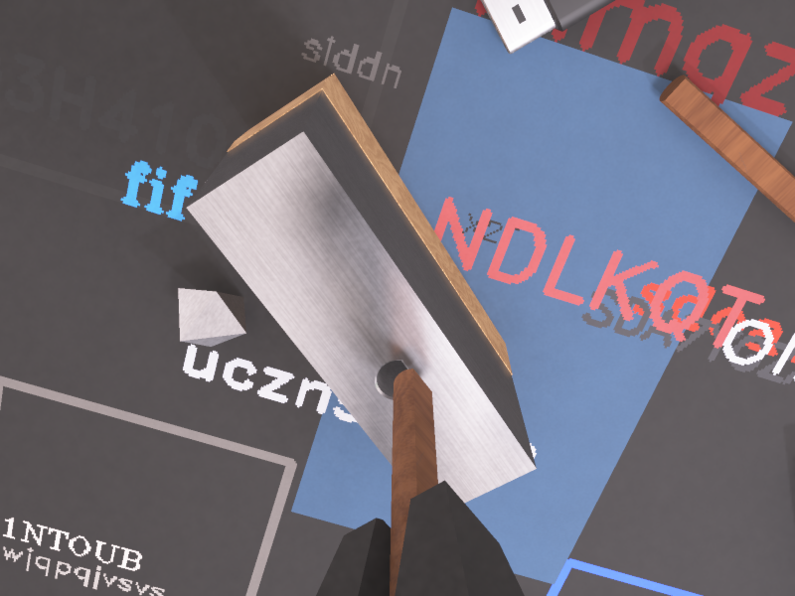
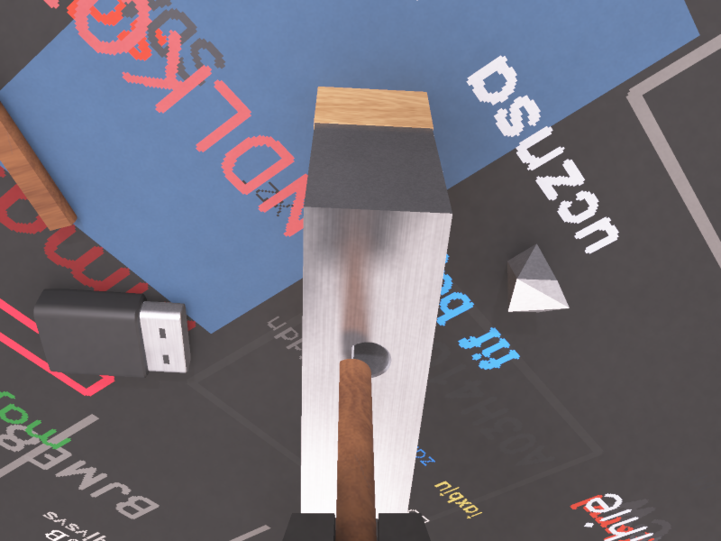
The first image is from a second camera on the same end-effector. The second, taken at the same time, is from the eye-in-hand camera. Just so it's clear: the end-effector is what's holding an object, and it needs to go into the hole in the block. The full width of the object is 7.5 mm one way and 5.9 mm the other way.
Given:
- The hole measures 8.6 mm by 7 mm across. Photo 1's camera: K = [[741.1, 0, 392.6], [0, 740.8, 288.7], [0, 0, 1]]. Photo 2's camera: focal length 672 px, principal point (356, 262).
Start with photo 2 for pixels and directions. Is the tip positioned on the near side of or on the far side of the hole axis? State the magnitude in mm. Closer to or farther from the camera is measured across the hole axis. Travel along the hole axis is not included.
Near side, 0.4 mm

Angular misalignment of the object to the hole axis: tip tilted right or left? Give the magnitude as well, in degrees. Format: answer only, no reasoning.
Left, 0.3°

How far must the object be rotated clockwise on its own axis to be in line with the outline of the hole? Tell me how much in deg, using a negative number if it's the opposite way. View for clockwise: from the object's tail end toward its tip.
3.0
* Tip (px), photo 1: (413, 385)
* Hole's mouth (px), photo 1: (398, 380)
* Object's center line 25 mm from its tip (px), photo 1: (415, 473)
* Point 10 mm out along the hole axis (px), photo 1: (399, 410)
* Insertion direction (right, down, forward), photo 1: [0.00, -0.44, 0.90]
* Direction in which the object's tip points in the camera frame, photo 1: [0.01, -0.43, 0.90]
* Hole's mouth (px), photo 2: (367, 360)
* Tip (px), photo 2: (351, 373)
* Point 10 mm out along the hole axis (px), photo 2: (367, 398)
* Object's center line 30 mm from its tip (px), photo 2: (350, 513)
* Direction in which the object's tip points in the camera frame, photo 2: [0.00, -0.57, 0.82]
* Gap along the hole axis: 4.1 mm
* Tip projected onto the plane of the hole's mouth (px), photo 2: (351, 358)
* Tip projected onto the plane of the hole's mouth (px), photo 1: (412, 374)

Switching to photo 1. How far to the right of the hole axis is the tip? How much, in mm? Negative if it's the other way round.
2.8

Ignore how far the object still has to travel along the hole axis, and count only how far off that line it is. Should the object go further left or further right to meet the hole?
left

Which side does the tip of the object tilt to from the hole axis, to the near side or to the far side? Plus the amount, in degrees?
Far side, 0.4°

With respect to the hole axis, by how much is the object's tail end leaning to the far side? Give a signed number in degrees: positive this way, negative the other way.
-0.4
